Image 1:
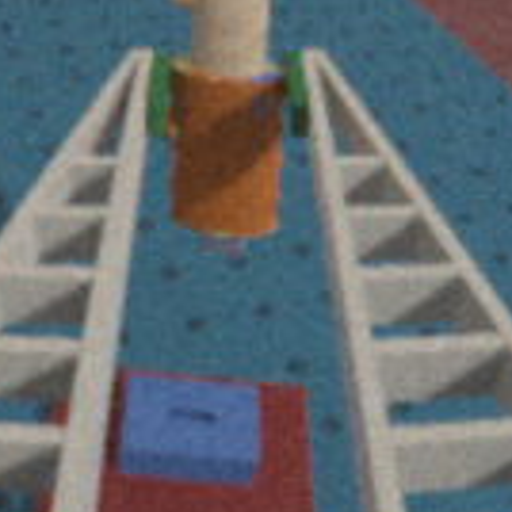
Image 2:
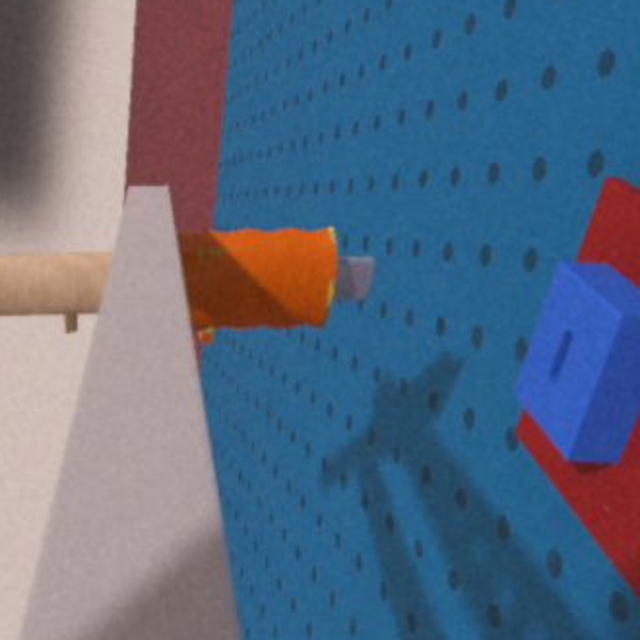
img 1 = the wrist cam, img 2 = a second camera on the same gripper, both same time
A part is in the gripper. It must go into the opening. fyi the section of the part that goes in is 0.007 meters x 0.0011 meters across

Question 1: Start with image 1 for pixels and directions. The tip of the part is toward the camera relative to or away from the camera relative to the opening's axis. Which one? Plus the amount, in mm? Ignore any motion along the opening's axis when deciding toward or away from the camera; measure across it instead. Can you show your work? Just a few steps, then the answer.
Image 1: tip at [220, 251], opening at [191, 415]
Image 2: tip at [370, 278], opening at [560, 357]
Let g be the gap along the axis, d the offset away from image 1's camera, and s the offset to the right in image 1
s ≈ -0.3 mm
In image 1 it looks 25.6 mm out along the axis: 0.61 g + 0.79 d = 25.6
In image 2 it looks 24.7 mm out along the axis: 0.84 g + 0.44 d - 0.32 s = 24.7
Solving: g = 20.7 mm, d = 16.4 mm
=> away, 16.4 mm
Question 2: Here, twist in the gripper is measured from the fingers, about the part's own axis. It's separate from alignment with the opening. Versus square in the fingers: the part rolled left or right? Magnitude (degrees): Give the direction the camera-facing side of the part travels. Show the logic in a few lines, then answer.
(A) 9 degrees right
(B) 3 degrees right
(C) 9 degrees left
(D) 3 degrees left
Across its tip, its midline runs from [198, 248] to [242, 253]
Square in the fingers, that would run from [198, 250] to [243, 251]
So it's rolled about 9° left
=> C
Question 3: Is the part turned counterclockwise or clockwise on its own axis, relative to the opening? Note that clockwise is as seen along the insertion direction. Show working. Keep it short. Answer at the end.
Across its tip, its midline runs from [198, 248] to [242, 253]
Matched to the opening, that would run from [198, 250] to [243, 251]
So it's rolled about 9° clockwise
=> clockwise
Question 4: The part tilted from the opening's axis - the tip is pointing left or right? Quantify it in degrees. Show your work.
Tip at [220, 251]
30 mm back along its center line: [227, 83]
If it were straight, that would be at [252, 86]
The difference has a component of 25.0 px left
At about 7.44 px/mm, that's 25.0 / 7.44 = 3.4 mm
Its rear end leans asin(3.4 / 30) = 7° that way, so its tip points right
=> right, 7 degrees
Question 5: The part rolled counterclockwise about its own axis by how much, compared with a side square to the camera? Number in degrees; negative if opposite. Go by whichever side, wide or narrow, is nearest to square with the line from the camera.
-8
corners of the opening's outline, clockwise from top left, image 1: [166, 407], [215, 412], [215, 422], [166, 417]
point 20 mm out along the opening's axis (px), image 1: [207, 330]
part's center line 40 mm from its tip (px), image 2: [84, 283]
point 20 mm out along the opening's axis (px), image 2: [412, 347]
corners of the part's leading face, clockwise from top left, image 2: [373, 255], [375, 260], [367, 299], [365, 295]
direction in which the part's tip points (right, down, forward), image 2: [1.00, -0.02, 0.10]
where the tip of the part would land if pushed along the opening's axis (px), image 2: [507, 289]
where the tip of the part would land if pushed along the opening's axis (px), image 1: [203, 340]
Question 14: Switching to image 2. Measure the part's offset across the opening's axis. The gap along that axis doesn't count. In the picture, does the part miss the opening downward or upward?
It misses upward in the picture.
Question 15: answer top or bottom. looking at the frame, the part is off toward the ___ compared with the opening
top
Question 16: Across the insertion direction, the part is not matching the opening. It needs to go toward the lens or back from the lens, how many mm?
Toward the lens, 13.7 mm.
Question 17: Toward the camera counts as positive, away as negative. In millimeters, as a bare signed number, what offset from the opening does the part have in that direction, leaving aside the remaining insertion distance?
-13.7
